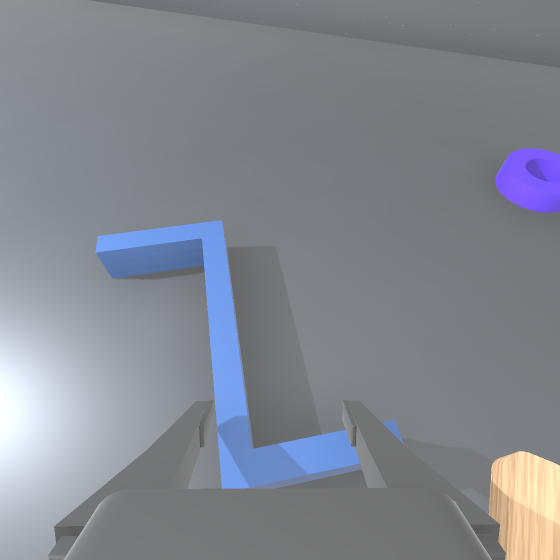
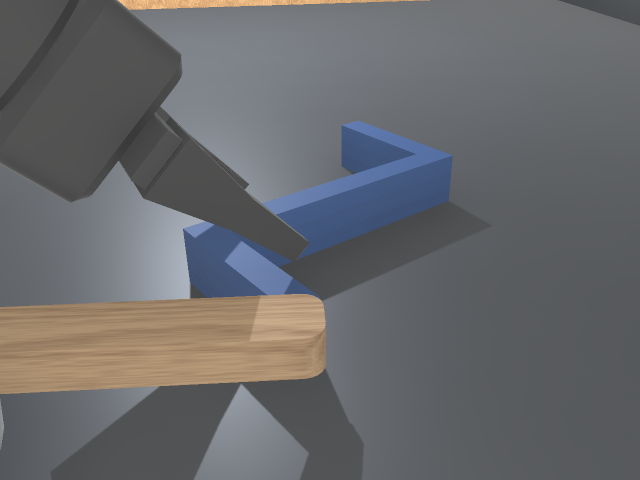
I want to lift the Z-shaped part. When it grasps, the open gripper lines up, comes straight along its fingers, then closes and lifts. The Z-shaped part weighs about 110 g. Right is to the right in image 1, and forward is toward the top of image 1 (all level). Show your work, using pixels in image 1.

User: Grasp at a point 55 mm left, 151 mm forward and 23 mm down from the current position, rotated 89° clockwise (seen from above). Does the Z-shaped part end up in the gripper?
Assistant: Open fingertips: (210, 189) and (202, 244)
Their height above the table: 15 mm
Way in: a finger hits the Z-shaped part at (169, 231).
Answer: No
